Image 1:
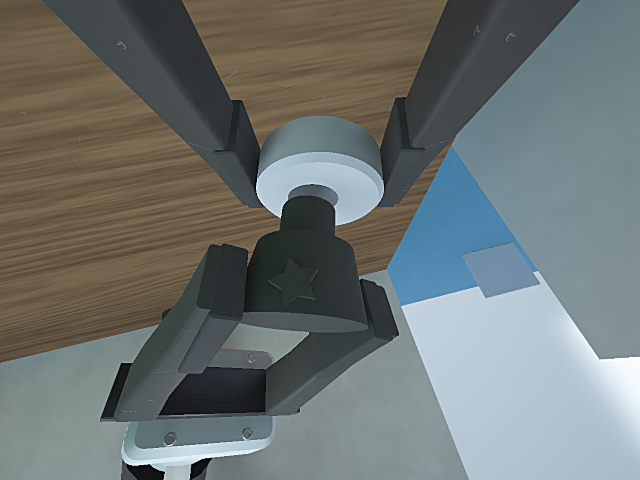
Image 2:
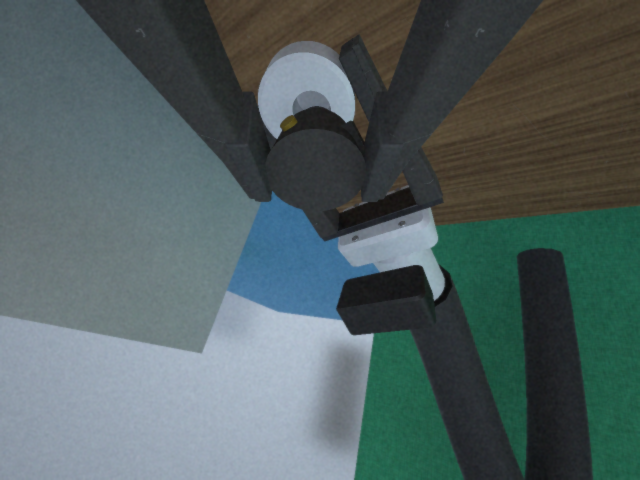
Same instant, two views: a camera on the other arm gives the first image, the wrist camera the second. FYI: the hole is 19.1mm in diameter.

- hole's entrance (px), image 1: [313, 199]
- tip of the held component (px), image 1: [309, 210]
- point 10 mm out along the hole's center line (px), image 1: [312, 222]
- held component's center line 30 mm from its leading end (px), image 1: [301, 294]
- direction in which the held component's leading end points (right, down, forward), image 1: [0.06, -0.90, 0.43]
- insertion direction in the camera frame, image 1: [0.01, -0.92, 0.40]
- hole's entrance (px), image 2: [311, 111]
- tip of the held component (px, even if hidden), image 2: [317, 124]
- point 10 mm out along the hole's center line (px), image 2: [309, 121]
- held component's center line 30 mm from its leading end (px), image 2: [316, 162]
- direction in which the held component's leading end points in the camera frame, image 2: [0.01, -0.79, 0.61]
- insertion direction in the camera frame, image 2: [0.07, -0.79, 0.60]
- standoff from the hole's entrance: 7 mm
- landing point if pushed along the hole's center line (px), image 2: [318, 117]
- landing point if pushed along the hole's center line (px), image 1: [309, 193]

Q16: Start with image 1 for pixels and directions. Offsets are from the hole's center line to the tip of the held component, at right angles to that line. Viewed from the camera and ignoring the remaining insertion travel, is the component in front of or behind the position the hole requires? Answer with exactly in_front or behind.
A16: in_front

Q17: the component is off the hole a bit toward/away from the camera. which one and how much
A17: toward, 4 mm

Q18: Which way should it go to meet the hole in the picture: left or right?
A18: Right

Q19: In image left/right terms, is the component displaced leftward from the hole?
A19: Yes

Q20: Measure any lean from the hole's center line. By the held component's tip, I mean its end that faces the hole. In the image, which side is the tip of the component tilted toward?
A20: Right

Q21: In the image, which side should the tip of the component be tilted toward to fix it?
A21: Left

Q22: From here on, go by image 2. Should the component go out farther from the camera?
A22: No
